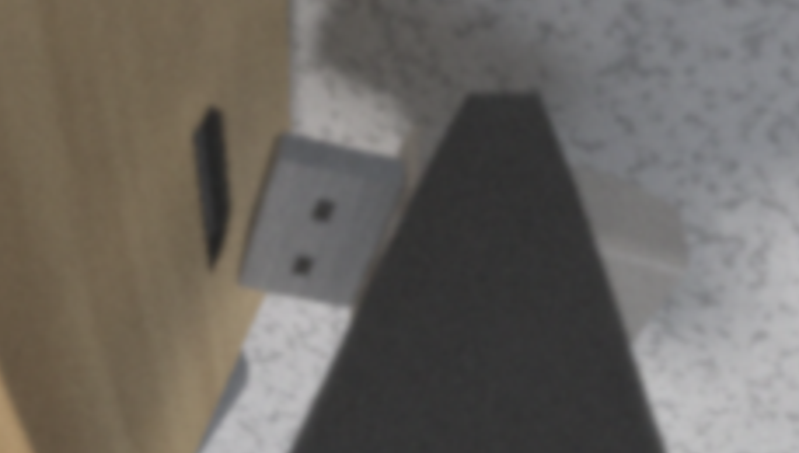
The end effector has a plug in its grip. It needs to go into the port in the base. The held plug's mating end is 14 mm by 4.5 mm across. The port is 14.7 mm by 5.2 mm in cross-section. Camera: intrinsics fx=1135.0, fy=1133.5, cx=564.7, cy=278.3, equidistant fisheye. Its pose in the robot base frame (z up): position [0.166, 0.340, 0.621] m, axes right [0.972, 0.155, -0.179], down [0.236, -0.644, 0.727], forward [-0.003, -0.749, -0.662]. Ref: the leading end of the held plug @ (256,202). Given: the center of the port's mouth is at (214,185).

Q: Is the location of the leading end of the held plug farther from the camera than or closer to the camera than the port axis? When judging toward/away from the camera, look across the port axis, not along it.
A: closer

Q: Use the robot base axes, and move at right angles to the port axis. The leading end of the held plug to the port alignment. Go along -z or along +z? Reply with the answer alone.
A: -z

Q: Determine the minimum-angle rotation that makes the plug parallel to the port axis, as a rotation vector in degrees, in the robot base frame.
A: [0, -15, 15]

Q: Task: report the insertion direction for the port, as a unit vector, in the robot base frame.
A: [-1.00, -0.01, 0.00]

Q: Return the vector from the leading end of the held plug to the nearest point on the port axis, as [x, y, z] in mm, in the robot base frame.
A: [0.0, -0.9, -1.4]

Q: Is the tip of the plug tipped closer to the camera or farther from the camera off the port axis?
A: closer

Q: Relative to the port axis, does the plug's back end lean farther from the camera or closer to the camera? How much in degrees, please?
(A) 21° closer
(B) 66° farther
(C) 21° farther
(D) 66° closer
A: C
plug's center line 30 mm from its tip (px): (637,286)
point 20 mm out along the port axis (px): (478,247)
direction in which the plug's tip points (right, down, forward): [-0.92, -0.20, -0.35]
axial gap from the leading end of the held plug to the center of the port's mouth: 4.0 mm
